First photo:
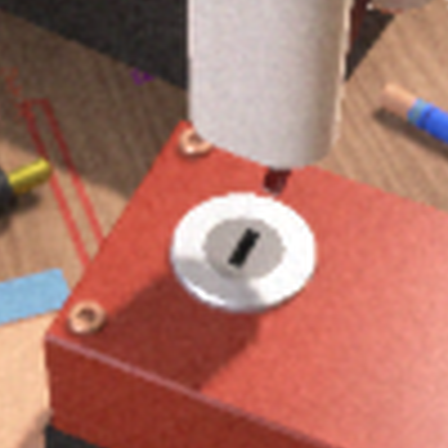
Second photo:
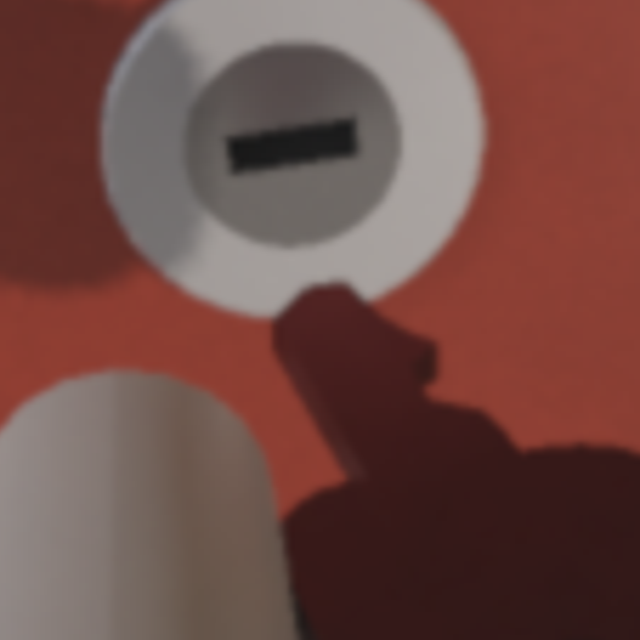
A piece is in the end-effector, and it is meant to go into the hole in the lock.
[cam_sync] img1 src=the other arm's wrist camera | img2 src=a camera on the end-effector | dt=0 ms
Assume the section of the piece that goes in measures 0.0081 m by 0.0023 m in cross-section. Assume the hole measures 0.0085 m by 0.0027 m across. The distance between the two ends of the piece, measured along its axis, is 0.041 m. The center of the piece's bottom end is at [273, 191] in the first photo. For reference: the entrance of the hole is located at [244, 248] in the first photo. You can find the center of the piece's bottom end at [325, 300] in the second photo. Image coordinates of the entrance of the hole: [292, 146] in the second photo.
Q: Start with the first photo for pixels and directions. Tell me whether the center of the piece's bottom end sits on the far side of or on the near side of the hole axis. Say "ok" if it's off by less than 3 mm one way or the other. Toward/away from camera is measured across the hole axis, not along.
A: ok
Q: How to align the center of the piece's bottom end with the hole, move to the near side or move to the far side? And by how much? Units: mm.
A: far side, 1.2 mm
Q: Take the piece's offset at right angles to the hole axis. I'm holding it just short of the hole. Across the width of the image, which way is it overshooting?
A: To the right.
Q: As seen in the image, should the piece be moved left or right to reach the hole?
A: Left
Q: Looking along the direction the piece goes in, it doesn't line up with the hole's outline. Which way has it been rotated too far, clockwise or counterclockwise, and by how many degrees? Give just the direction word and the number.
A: clockwise 5
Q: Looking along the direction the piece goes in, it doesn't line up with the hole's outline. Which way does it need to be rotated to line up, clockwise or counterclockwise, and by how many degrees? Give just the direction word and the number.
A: counterclockwise 5
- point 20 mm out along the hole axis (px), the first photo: [252, 165]
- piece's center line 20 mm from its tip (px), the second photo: [448, 487]
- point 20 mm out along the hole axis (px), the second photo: [322, 263]
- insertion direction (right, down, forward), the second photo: [0.01, -0.35, 0.94]
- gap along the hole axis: 16.0 mm
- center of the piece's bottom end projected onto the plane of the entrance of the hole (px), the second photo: [301, 203]
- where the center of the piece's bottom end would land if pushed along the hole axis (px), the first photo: [266, 255]
